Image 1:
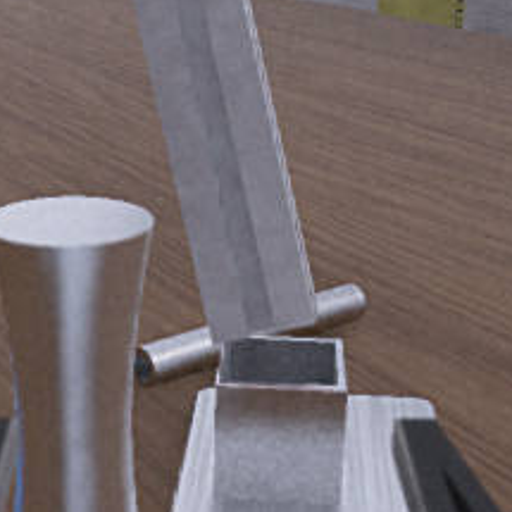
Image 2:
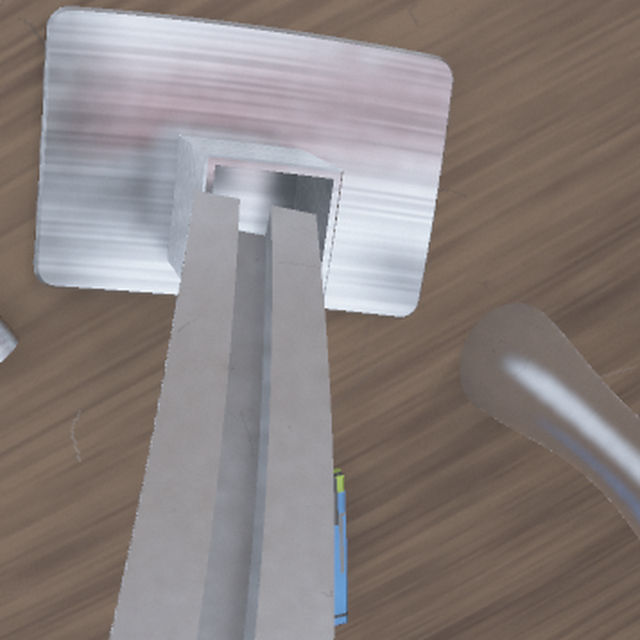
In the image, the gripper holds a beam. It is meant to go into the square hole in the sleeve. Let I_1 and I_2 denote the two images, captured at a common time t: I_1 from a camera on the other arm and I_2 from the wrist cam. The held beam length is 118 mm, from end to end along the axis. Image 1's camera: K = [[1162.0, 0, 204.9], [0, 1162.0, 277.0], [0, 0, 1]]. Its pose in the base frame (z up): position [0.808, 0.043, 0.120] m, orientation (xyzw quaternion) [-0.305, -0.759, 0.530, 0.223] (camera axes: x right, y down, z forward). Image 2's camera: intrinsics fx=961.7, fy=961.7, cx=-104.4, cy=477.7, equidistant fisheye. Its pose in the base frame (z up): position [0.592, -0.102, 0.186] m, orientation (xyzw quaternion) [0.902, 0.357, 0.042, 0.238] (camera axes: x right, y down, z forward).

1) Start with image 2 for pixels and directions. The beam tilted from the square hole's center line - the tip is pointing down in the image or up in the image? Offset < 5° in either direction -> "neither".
Up
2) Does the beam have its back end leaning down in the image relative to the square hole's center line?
Yes
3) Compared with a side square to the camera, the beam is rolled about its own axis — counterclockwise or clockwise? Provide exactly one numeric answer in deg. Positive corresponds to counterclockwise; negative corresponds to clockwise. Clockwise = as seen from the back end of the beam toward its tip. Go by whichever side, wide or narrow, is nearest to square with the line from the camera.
-8
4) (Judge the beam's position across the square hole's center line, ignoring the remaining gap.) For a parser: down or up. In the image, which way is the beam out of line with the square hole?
down
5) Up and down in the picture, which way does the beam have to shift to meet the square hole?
Up
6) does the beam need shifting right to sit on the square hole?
yes
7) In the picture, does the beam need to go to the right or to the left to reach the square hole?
It needs to go to the right.
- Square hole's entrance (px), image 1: [282, 360]
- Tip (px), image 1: [267, 326]
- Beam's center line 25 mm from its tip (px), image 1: [239, 203]
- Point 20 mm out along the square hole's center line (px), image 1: [286, 263]
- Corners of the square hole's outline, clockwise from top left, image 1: [231, 337], [335, 342], [338, 386], [224, 380]
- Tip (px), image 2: [245, 255]
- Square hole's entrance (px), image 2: [268, 232]
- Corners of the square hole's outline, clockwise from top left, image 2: [215, 164], [334, 179], [316, 297], [201, 286]
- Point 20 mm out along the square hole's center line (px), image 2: [303, 262]
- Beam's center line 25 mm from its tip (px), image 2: [240, 336]
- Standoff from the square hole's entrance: 5.0 mm
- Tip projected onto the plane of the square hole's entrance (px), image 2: [237, 248]
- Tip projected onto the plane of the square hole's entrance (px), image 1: [266, 349]
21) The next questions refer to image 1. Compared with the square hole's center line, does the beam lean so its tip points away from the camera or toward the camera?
Toward
